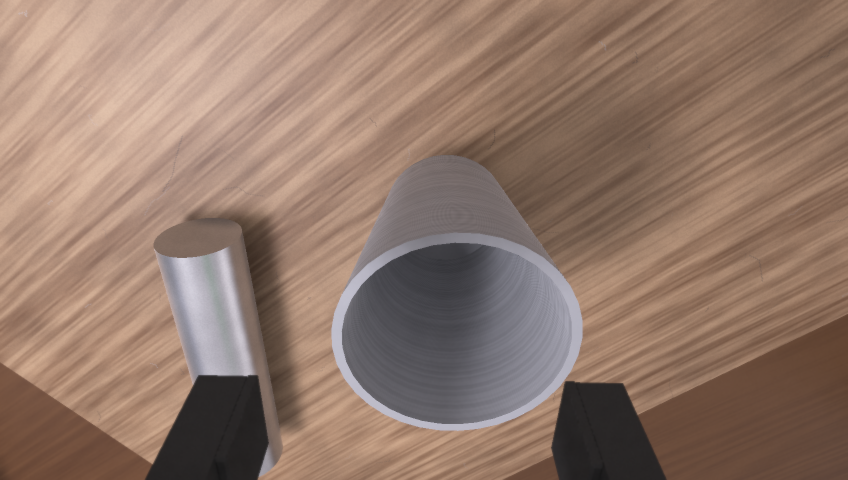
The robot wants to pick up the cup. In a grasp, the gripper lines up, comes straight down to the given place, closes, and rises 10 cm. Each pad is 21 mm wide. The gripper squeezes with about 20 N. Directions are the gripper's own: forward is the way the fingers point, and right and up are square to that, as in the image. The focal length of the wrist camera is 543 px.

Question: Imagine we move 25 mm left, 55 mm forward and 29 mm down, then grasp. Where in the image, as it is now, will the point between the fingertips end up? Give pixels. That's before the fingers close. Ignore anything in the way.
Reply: (337, 348)

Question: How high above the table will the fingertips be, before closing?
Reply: 106 mm

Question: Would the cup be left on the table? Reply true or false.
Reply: true
